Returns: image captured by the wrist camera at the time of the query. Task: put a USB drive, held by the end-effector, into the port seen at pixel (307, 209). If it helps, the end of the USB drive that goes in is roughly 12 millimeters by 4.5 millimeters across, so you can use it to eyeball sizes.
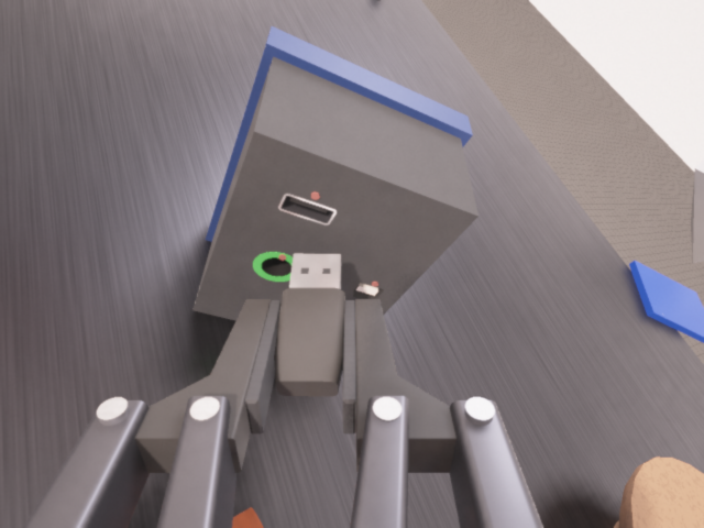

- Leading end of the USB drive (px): (317, 258)
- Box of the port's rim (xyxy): [280, 194, 334, 224]
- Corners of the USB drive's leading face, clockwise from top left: (293, 252), (341, 253), (341, 264), (295, 264)
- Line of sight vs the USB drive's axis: 50.4 degrees
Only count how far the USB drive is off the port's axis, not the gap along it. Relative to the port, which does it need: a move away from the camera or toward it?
toward
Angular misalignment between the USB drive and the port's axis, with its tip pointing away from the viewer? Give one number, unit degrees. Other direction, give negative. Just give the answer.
0.0
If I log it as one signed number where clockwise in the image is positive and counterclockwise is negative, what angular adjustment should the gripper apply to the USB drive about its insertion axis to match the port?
24.9°
